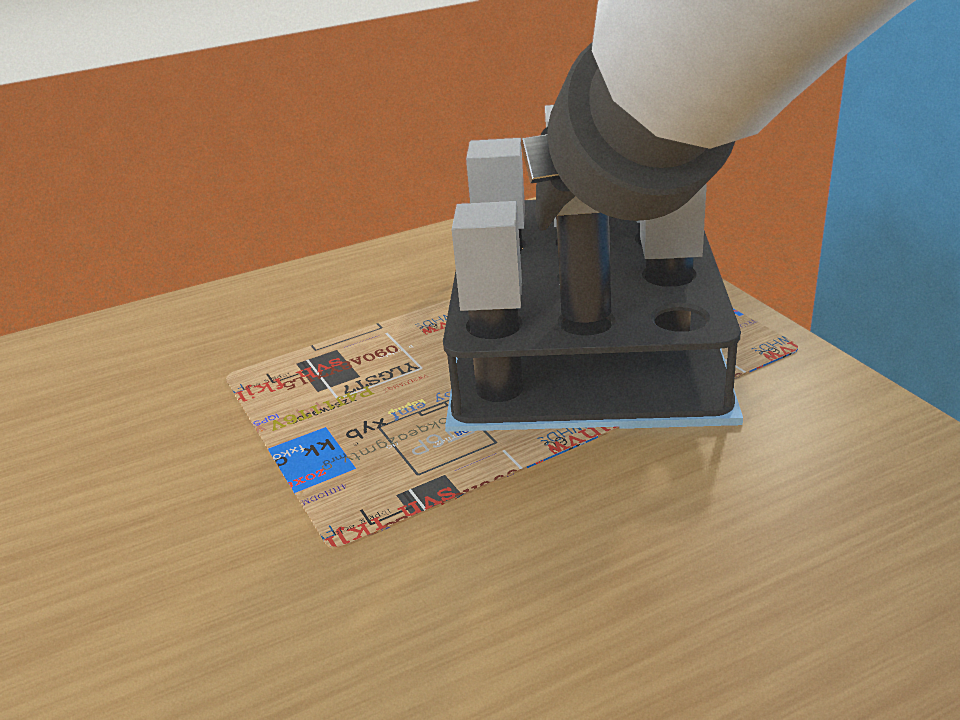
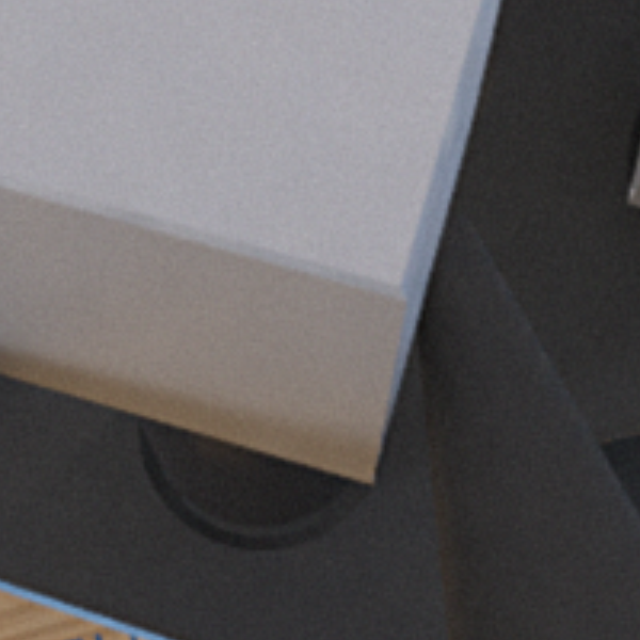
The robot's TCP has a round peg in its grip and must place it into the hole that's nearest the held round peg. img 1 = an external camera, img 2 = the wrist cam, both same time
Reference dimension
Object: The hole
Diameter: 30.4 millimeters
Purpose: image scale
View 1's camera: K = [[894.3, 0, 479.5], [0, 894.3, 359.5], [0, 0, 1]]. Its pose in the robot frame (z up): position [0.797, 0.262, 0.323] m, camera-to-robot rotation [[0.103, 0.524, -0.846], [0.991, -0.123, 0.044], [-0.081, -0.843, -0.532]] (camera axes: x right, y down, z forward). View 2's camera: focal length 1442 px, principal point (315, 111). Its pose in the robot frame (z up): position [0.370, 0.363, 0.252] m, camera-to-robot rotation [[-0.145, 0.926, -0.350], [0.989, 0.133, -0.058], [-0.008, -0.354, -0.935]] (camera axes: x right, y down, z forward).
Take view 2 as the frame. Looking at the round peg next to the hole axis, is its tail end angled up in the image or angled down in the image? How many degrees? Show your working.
Leading end at (261, 412)
50 mm back along its center line: (245, 296)
If it were straight, that would be at (240, 331)
The difference has a component of 35.6 px up in the image
At about 9.88 px/mm, that's 35.6 / 9.88 = 3.6 mm
Its tail end leans asin(3.6 / 50) = 4° that way, so its leading end points down in the image
Final answer: 4° up

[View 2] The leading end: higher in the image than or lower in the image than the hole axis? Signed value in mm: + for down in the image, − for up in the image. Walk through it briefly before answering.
Leading end at (261, 412), hole at (263, 419)
Gap along the axis ≈ 6.2 mm
Pushed straight in, it lands at (263, 419)
Its miss has a component of 0.0 px down in the image
Scale that way ≈ 7.45 px/mm
Offset = 0.0 / 7.45 = 0.0 mm
Final answer: 0.0
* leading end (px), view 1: (586, 311)
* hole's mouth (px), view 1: (586, 320)
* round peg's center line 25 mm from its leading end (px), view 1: (584, 272)
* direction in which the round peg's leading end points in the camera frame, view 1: [0.09, 0.88, 0.47]
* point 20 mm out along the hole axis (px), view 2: (256, 394)
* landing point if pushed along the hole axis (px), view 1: (586, 320)
